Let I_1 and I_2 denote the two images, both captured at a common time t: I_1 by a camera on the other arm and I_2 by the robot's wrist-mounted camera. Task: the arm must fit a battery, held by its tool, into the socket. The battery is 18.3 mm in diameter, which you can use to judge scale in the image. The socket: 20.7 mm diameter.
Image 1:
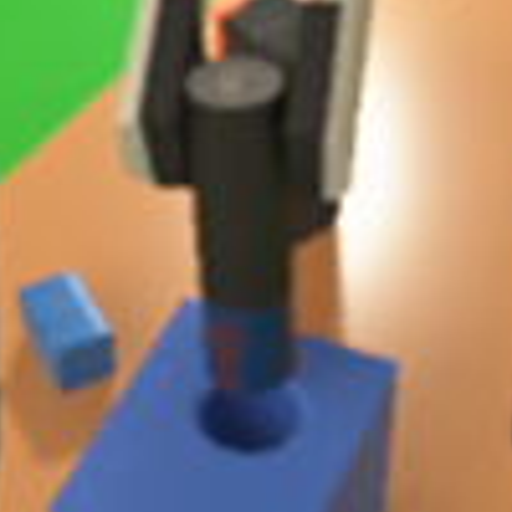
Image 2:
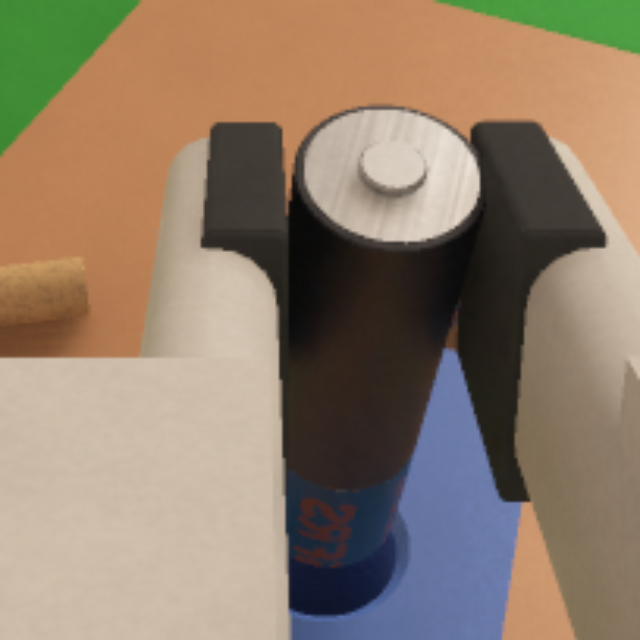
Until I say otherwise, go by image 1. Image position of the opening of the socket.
(250, 408)

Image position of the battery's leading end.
(251, 365)

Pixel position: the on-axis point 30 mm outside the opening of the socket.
(249, 303)

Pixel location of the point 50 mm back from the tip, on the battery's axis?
(238, 152)

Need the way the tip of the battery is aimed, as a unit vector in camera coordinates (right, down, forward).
[0.10, 0.78, 0.62]

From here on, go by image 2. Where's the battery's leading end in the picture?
(325, 503)

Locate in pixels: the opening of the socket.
(322, 542)

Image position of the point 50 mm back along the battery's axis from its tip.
(372, 270)

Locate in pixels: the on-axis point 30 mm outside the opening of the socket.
(330, 406)

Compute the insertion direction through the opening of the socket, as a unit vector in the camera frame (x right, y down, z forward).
[0.01, 0.71, 0.71]

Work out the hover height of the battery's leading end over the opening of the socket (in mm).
11.4 mm

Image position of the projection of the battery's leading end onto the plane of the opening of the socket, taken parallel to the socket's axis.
(322, 551)

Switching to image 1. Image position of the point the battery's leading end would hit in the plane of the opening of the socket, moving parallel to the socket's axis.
(251, 403)

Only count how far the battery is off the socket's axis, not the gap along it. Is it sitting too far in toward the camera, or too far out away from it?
Too far out away from it

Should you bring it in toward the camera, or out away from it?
In toward the camera

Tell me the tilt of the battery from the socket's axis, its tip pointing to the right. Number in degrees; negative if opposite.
+2

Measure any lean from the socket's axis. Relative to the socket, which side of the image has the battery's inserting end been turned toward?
Right

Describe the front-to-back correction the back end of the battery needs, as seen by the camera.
Leaning toward the camera

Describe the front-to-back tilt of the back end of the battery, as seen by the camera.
Leaning away from the camera

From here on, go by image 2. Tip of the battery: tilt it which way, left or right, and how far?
4° to the right

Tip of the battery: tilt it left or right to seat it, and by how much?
Right by 4°

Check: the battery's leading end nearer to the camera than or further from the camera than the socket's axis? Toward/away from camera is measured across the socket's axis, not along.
Nearer
